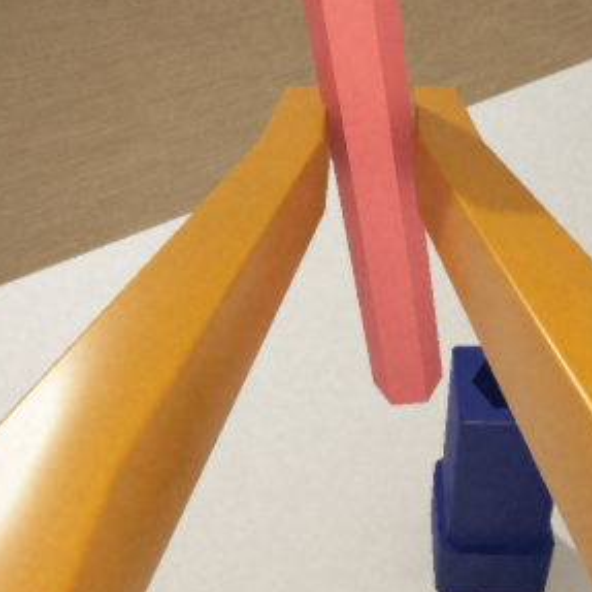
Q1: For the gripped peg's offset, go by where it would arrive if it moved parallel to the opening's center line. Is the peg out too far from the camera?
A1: No

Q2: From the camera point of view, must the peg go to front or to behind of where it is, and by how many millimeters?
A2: To behind, 9.9 mm

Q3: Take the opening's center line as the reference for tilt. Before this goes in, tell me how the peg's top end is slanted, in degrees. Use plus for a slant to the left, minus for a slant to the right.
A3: +7.9°

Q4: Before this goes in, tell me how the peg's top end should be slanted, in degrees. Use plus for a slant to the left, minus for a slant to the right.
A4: -7.9°

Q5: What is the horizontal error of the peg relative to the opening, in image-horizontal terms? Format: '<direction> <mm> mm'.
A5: left 20.9 mm

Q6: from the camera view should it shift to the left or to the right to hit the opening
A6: to the right

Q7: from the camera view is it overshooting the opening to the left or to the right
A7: to the left
